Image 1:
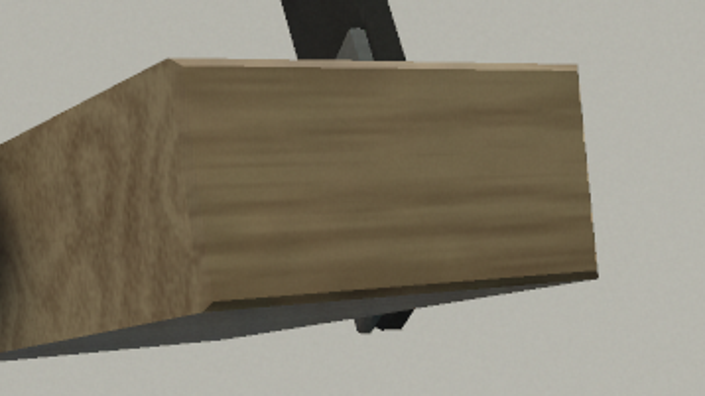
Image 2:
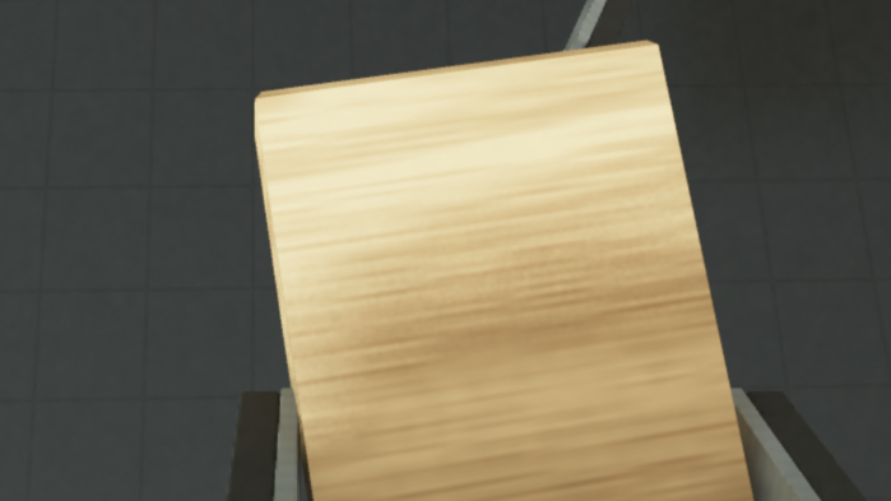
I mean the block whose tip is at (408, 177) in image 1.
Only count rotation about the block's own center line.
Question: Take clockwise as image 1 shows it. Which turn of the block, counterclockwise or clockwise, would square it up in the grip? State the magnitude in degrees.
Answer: clockwise, 4.0°
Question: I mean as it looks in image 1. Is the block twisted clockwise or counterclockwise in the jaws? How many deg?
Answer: counterclockwise, 4.0°
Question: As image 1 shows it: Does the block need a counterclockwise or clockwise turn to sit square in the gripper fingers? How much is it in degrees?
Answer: clockwise, 4.0°
